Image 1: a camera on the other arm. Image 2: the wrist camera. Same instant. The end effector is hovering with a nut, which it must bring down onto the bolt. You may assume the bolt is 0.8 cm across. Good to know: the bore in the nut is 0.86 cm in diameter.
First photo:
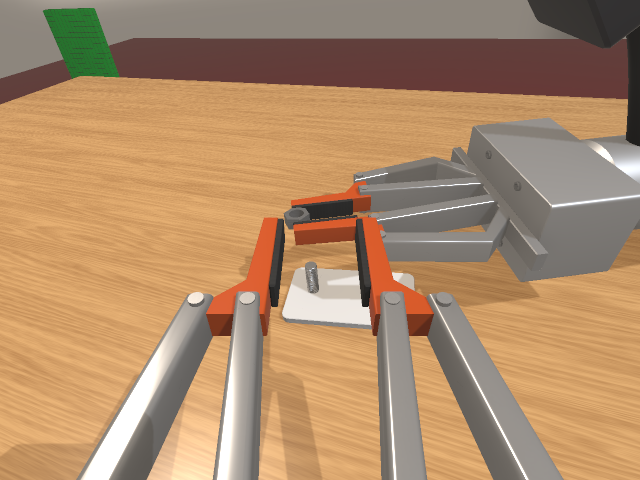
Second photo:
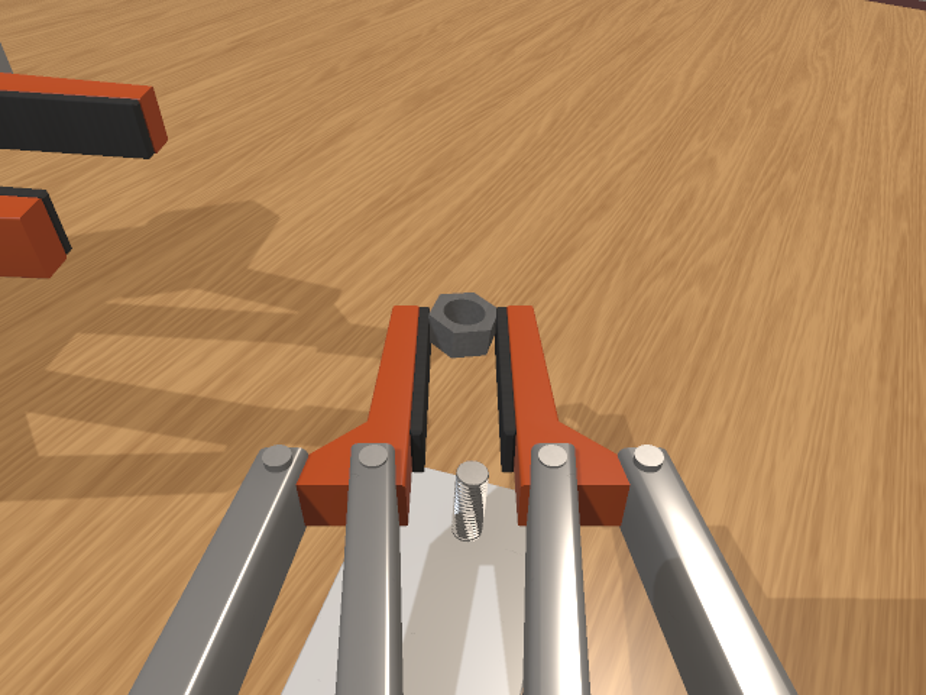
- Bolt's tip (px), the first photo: [310, 265]
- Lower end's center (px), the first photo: [297, 223]
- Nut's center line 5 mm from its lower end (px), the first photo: [296, 216]
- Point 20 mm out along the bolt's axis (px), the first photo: [308, 240]
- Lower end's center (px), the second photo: [461, 337]
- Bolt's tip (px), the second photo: [472, 472]
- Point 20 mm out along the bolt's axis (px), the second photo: [478, 412]
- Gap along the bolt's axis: 0.0364 m
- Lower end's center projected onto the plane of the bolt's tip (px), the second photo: [452, 455]
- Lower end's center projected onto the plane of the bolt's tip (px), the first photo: [303, 271]
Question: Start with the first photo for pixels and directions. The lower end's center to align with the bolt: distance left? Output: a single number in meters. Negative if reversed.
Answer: -0.0049
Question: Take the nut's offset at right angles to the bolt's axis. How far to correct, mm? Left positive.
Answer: -4.9 mm
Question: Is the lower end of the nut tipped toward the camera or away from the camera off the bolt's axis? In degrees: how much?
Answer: Toward, 2.6°
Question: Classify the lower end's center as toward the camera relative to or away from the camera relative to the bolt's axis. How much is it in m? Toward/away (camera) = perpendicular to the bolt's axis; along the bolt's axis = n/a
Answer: Toward, 0.0049 m
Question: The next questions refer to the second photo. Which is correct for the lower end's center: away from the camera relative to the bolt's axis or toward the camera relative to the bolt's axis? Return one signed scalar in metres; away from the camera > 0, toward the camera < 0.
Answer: 0.0047
